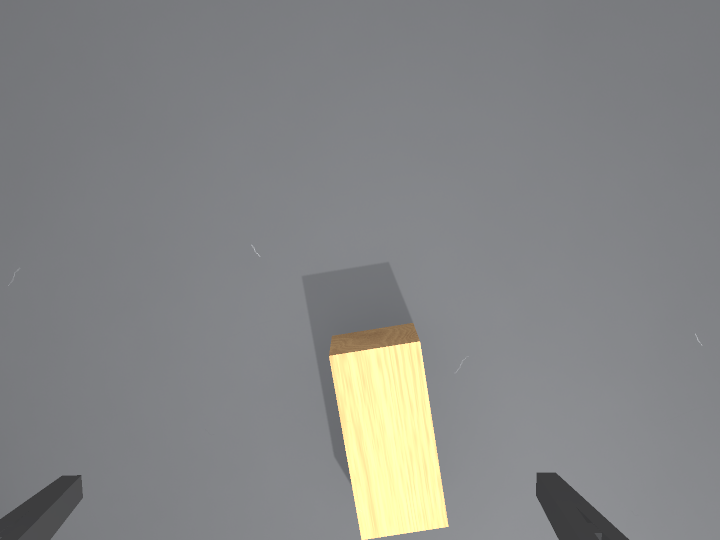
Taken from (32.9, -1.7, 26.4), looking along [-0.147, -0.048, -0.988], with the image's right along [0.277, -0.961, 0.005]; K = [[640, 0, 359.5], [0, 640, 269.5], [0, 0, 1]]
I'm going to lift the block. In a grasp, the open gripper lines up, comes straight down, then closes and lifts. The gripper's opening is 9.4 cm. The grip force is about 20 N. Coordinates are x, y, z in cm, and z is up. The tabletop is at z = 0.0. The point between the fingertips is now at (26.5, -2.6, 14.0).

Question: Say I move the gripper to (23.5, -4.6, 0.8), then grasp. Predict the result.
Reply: It's held firmly, and lifts cleanly.

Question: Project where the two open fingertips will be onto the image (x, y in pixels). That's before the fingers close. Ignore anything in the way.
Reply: (247, 408) and (472, 407)

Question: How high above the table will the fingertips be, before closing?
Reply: 0.8 cm
